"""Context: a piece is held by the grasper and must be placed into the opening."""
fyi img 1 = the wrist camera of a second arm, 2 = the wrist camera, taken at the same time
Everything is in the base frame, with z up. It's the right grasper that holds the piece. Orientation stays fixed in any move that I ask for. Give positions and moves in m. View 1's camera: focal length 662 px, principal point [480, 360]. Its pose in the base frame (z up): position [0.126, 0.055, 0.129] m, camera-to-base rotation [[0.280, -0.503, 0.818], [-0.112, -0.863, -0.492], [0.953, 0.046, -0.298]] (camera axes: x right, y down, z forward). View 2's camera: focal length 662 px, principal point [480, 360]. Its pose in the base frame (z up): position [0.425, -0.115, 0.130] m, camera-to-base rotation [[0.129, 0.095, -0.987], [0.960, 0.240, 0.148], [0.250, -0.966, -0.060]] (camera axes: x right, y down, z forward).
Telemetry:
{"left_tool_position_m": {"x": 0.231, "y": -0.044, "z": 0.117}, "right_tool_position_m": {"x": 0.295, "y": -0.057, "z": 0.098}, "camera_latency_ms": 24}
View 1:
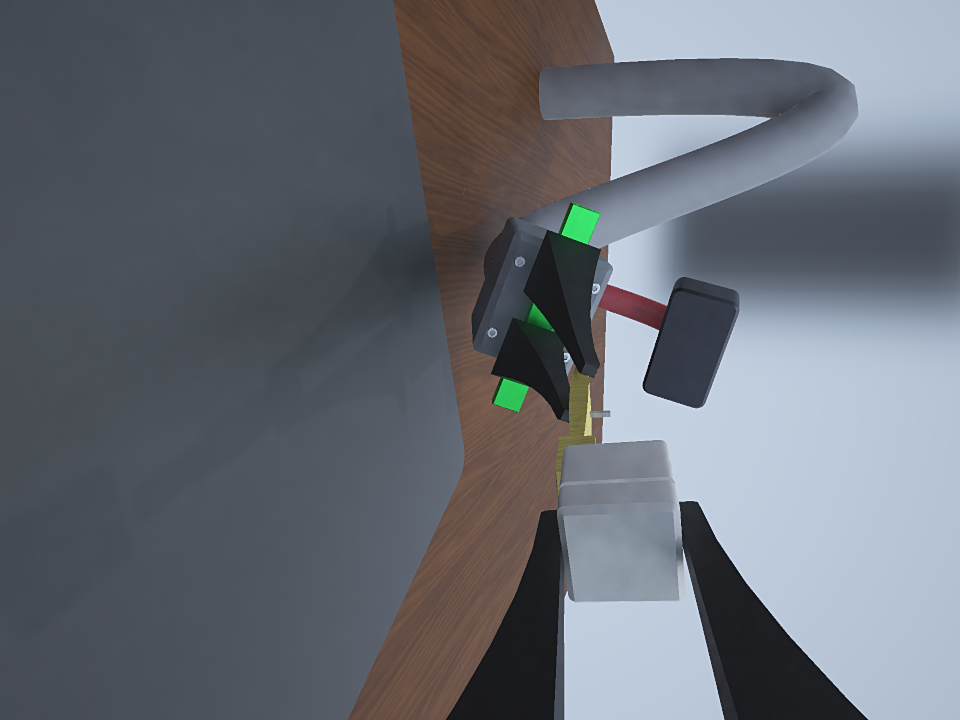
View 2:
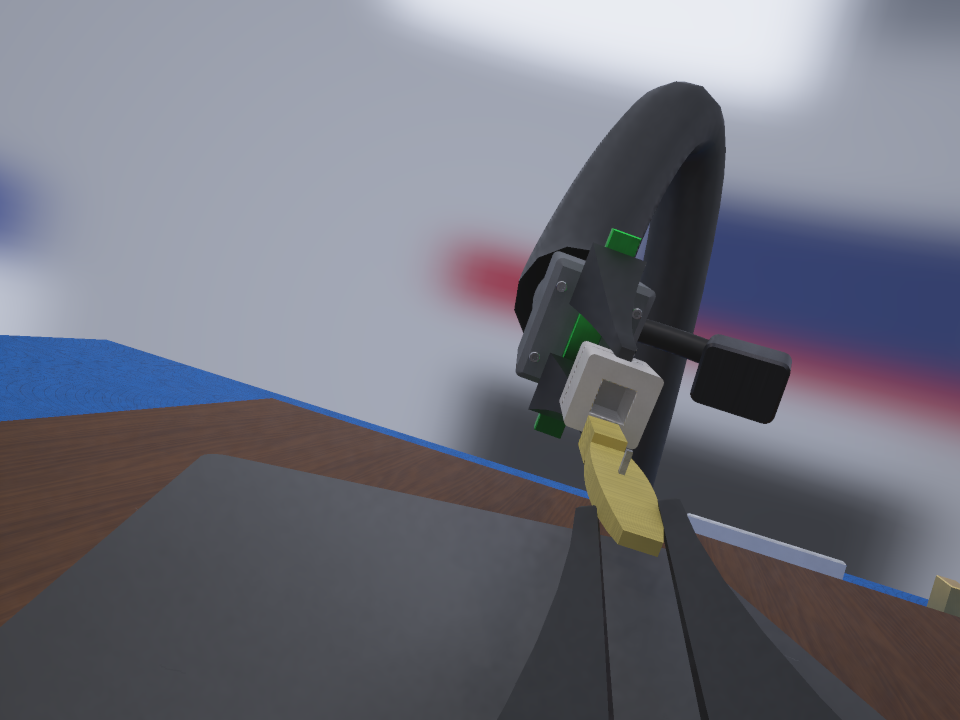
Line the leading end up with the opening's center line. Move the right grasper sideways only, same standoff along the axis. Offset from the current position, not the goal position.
{"x": 0.002, "y": 0.002, "z": 0.010}
